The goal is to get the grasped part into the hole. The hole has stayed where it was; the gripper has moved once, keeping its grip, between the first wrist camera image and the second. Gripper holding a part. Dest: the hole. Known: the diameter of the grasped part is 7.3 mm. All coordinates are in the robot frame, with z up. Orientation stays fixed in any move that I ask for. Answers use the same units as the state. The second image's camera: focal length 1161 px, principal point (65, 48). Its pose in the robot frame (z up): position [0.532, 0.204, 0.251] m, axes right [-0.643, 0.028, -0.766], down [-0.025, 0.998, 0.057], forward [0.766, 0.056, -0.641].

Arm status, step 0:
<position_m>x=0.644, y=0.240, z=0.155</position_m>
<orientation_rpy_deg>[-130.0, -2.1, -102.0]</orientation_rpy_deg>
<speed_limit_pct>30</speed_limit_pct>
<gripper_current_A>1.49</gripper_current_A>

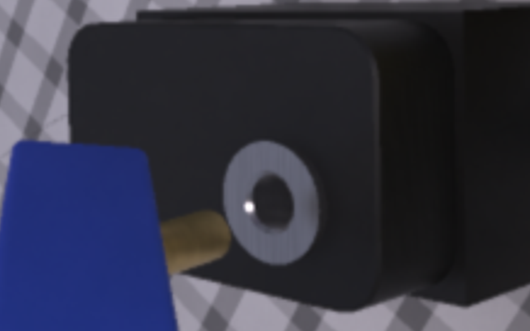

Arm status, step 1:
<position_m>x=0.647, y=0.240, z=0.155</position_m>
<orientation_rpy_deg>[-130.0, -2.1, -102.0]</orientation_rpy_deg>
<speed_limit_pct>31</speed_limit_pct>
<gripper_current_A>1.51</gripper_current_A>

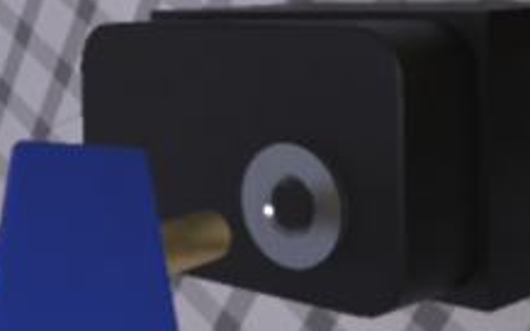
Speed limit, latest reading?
31%
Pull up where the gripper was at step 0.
x=0.644, y=0.240, z=0.155
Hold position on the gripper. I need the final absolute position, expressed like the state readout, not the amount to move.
x=0.647, y=0.240, z=0.155
